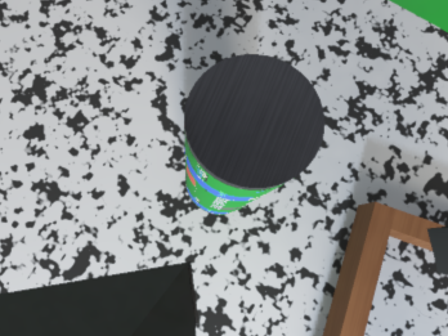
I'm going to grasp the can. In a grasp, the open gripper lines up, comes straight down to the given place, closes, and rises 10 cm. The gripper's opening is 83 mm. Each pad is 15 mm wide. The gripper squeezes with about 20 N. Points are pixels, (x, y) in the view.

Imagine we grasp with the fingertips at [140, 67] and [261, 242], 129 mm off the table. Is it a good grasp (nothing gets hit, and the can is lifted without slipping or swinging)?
No.
